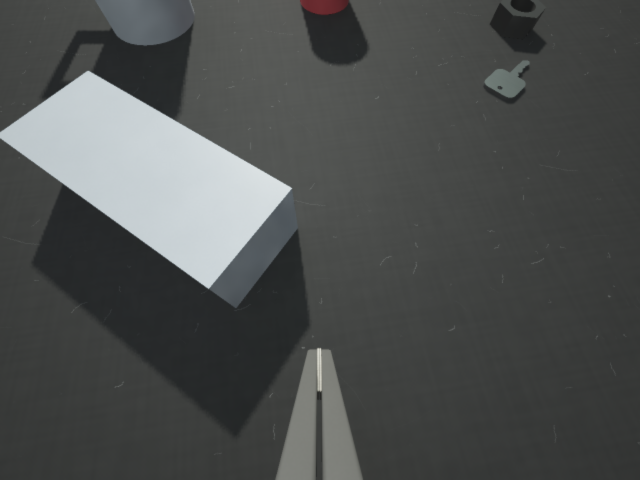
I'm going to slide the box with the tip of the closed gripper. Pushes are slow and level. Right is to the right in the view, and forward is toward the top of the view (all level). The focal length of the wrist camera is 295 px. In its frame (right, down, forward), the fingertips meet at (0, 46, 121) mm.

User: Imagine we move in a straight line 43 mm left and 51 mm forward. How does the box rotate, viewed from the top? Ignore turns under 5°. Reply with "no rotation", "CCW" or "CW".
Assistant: no rotation
